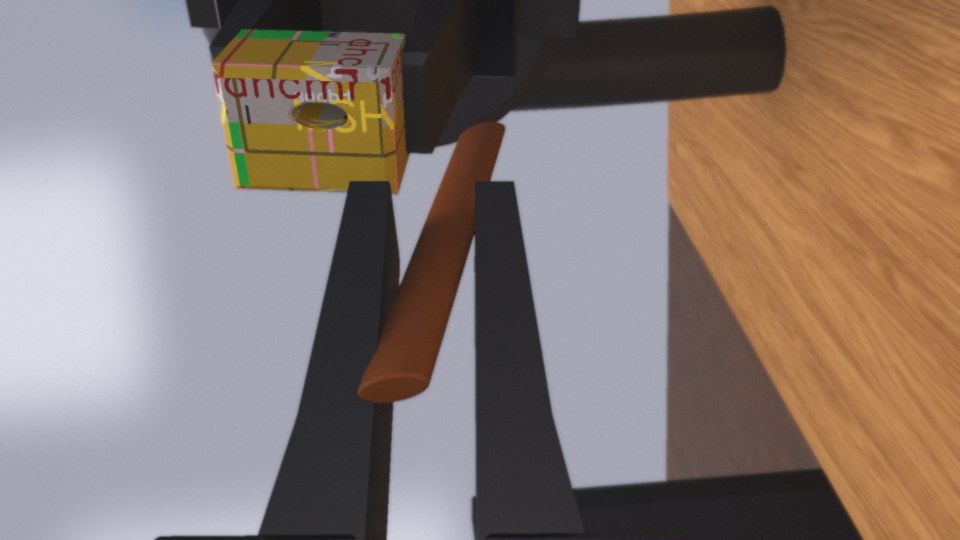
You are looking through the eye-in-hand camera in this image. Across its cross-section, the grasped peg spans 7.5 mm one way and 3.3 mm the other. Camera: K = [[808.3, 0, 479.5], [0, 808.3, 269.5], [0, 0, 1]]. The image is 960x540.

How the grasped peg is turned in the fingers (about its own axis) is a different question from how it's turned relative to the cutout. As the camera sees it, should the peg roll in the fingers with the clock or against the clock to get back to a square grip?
with the clock
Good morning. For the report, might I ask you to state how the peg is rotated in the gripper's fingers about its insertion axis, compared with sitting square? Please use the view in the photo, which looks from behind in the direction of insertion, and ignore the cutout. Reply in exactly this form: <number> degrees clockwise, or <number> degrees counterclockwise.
24.1 degrees counterclockwise
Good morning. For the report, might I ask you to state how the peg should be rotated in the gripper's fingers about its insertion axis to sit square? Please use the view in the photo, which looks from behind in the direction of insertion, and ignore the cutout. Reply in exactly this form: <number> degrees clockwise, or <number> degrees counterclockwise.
24.1 degrees clockwise
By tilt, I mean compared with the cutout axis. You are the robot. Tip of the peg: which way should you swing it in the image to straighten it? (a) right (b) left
b
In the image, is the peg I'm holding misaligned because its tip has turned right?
Yes
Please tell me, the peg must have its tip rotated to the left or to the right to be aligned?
To the left.
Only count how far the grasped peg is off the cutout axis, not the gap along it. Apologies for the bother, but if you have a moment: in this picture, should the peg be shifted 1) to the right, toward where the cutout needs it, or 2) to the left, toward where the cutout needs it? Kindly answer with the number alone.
2
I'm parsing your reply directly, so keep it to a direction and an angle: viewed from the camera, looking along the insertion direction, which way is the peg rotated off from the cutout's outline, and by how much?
counterclockwise 24.0°
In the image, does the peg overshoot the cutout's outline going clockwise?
No.
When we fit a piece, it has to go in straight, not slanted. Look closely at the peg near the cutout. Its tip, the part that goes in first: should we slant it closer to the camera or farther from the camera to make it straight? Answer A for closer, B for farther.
B
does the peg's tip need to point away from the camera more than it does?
yes
